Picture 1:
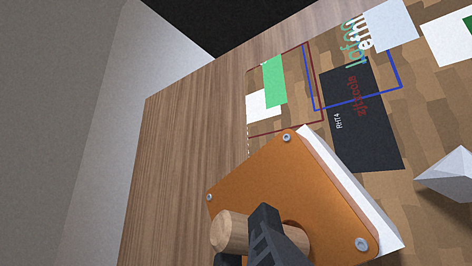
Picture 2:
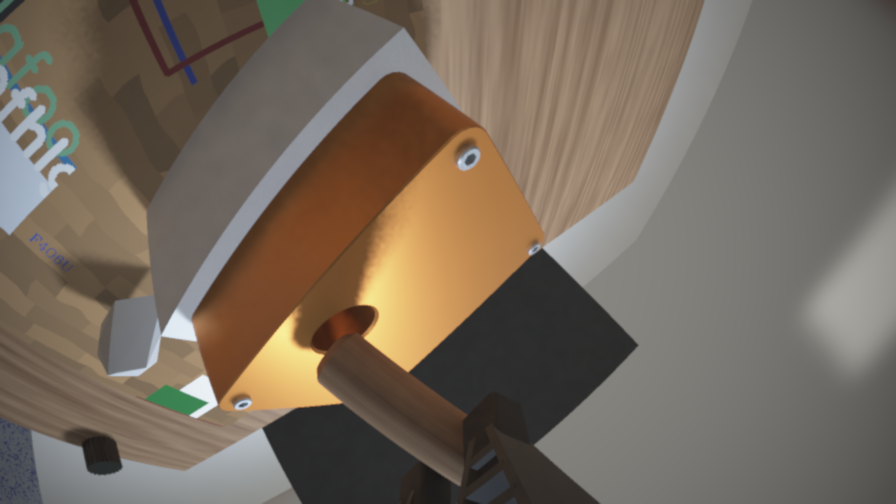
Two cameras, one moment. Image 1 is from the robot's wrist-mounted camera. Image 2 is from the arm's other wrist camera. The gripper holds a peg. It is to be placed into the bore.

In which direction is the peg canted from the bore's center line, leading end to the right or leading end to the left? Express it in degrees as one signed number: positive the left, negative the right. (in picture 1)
-19
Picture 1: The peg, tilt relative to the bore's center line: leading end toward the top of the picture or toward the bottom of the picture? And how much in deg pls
Down, 15 degrees
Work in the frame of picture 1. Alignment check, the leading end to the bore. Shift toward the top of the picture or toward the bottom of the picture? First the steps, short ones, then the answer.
Leading end at (299, 244), bore at (291, 238)
Gap along the axis ≈ 3.2 mm
Pushed straight in, it lands at (301, 242)
Its miss has a component of 2.8 px toward the bottom of the picture
Scale that way ≈ 2.36 px/mm
Offset = 2.8 / 2.36 = 1.2 mm
Answer: Up
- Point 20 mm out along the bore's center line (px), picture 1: (273, 249)
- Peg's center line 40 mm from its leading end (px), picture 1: (227, 230)
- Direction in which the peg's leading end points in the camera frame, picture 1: [0.80, 0.40, 0.44]
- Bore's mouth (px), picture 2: (345, 331)
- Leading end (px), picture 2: (332, 352)
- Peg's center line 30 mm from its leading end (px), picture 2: (448, 440)
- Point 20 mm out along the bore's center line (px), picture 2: (395, 408)
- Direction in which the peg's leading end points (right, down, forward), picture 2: [-0.80, -0.59, 0.11]
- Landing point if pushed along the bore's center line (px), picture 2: (325, 340)
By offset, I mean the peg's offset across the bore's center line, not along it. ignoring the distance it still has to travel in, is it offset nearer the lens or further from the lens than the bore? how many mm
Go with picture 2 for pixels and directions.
nearer the lens, 1.0 mm
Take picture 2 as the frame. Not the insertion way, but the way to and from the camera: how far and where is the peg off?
1.0 mm too close to the camera
